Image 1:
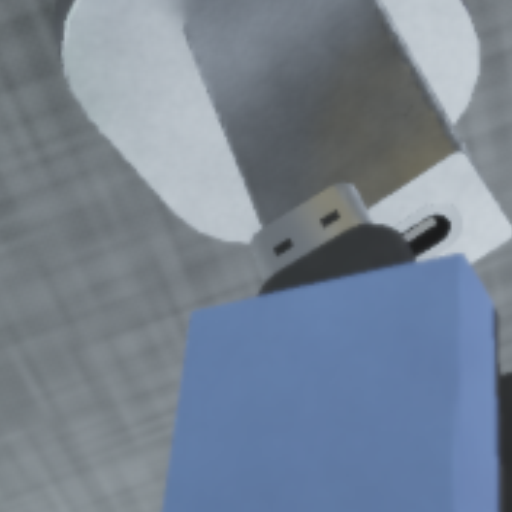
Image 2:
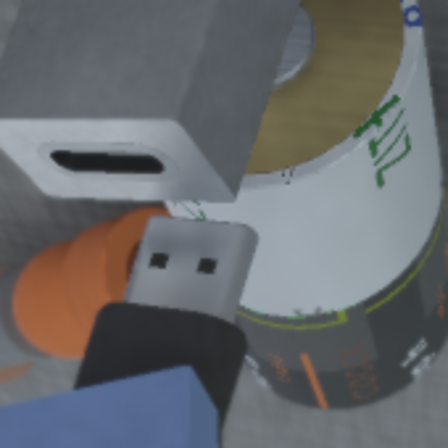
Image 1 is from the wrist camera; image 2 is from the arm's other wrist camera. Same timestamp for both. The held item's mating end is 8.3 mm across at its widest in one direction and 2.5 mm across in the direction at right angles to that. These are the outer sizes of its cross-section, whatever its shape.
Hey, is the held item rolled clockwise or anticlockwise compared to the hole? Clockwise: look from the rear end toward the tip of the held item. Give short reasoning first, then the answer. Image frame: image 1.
Across its tip, its midline runs from x=252, y=249 to x=354, y=187
Matched to the hole, that would run from x=254, y=251 to x=352, y=184
So it's rolled about 4° clockwise
Answer: Clockwise

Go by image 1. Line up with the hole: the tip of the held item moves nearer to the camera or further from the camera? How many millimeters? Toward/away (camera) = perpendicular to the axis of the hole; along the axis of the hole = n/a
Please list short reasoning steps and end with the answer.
Image 1: tip at x=302, y=218, hole at x=398, y=252
Image 2: tip at x=204, y=225, hole at x=106, y=161
Let g be the gap along the axis, d the offset away from image 1's camera, and s the offset to the right in image 1
s ≈ -5.1 mm
In image 1 it looks -4.9 mm out along the axis: 0.67 g + 0.75 d + 0.02 s = -4.9
In image 2 it looks 1.7 mm out along the axis: 0.91 g - 0.37 d + 0.2 s = 1.7
Solving: g = 0.3 mm, d = -6.7 mm
Answer: 6.7 mm further

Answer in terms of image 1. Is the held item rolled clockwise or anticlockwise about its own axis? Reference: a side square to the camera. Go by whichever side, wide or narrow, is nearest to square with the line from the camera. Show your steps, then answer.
Across its tip, its midline runs from x=252, y=249 to x=354, y=187
Square to the camera, that would run from x=248, y=243 to x=357, y=193
So it's rolled about 8° anticlockwise
Answer: Anticlockwise

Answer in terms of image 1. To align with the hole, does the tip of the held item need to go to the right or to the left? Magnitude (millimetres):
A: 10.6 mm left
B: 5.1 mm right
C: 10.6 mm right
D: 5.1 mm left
B

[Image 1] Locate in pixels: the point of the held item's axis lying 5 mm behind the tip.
x=321, y=259

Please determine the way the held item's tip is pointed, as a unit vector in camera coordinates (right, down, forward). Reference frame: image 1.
[-0.27, -0.68, 0.68]

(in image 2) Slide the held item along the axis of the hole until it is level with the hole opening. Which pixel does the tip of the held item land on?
x=205, y=222

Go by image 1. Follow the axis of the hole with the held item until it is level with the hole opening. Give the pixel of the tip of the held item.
x=302, y=216
